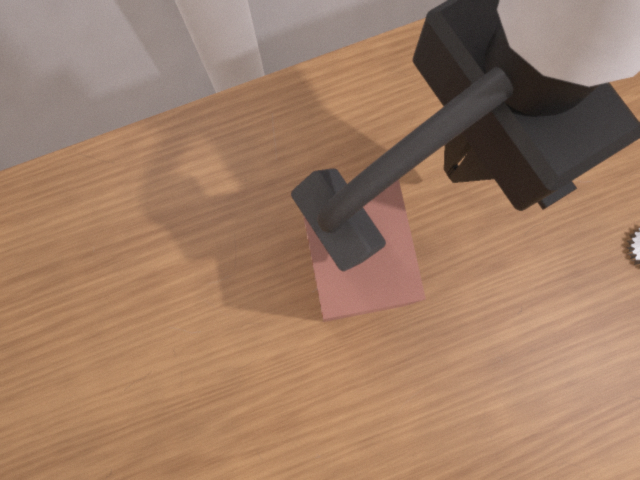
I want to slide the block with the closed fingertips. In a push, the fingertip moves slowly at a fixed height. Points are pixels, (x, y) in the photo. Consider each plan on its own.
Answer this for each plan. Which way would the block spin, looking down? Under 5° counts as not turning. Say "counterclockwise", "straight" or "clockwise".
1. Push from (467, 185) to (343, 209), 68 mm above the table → counterclockwise
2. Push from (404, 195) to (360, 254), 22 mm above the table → counterclockwise
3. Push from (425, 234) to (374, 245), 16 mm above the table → counterclockwise
